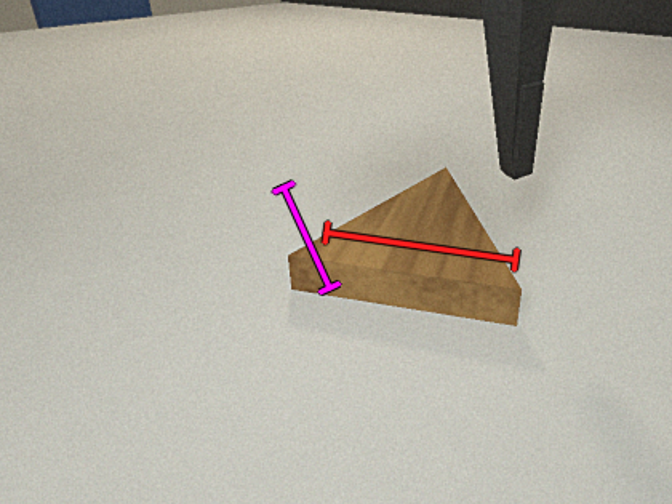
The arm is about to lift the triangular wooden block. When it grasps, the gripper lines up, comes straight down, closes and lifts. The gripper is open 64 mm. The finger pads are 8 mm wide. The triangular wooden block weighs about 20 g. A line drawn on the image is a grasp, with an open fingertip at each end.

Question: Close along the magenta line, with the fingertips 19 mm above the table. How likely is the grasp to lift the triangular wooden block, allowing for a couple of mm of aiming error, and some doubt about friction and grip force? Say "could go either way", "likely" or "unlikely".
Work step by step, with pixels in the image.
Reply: Open fingertips: [283, 187] and [329, 288]
Way in: clear.
Between the pads: nothing. They close 7 mm short of it.
Answer: unlikely
